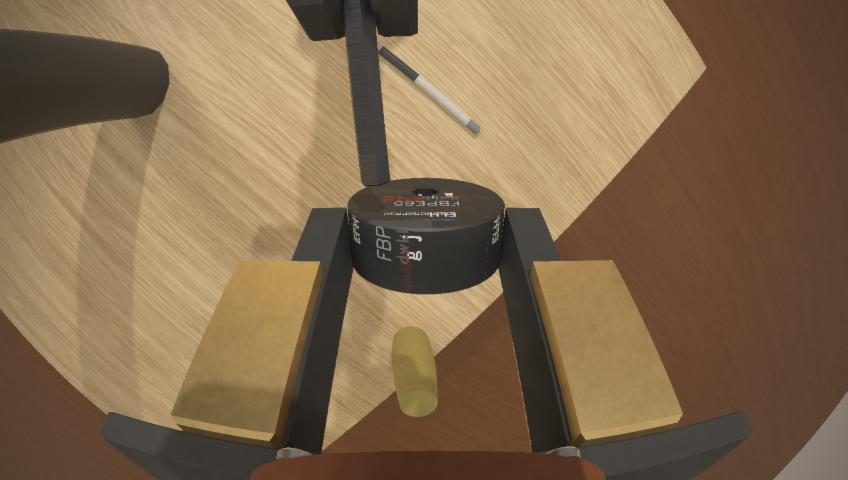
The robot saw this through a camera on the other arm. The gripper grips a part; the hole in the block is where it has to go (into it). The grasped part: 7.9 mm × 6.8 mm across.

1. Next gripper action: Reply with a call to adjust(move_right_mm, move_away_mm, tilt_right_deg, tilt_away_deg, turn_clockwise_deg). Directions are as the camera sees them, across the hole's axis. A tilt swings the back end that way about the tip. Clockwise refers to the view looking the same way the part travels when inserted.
adjust(13.5, 19.0, 4, 0, -14)
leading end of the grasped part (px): (375, 182)
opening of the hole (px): (425, 192)
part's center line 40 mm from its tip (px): (359, 20)
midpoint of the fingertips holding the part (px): (355, 21)
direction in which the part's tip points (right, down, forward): [0.07, 0.91, 0.41]
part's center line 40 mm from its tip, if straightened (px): (371, 19)
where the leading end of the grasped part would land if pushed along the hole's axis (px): (377, 215)
